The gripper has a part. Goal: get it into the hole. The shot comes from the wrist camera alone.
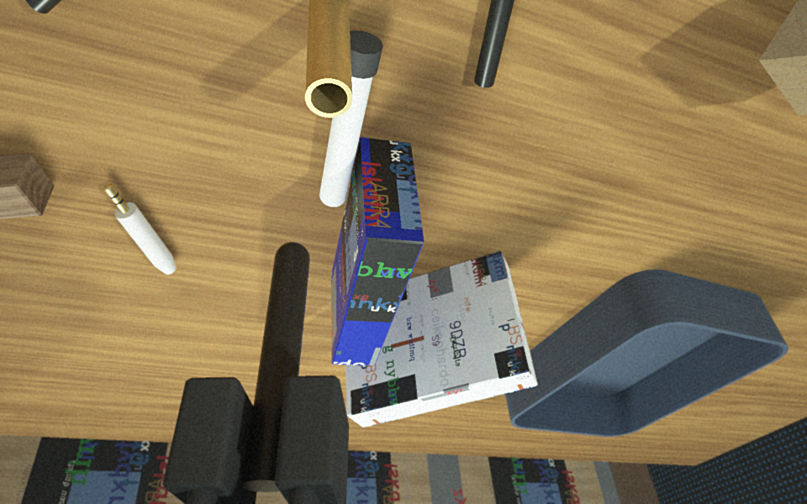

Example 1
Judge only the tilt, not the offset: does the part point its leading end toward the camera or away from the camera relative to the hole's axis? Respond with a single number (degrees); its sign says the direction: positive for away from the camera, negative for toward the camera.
-2
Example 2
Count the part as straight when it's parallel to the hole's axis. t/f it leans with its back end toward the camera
false
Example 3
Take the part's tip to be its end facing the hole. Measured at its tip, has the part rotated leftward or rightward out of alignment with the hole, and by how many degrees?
Rightward, 3°
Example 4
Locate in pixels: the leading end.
(293, 245)
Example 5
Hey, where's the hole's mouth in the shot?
(329, 98)
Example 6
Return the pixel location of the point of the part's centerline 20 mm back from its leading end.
(283, 336)
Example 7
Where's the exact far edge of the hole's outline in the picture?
(328, 113)
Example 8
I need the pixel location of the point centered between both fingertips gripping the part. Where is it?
(274, 403)
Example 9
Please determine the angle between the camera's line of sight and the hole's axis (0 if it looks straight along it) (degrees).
37°
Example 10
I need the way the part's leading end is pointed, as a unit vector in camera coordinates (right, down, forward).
[-0.02, -0.80, 0.60]
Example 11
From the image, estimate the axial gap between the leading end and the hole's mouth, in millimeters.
46.0 mm
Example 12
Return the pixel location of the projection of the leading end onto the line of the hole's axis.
(329, 243)
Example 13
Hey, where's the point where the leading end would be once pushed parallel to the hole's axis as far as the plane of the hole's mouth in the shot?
(300, 99)
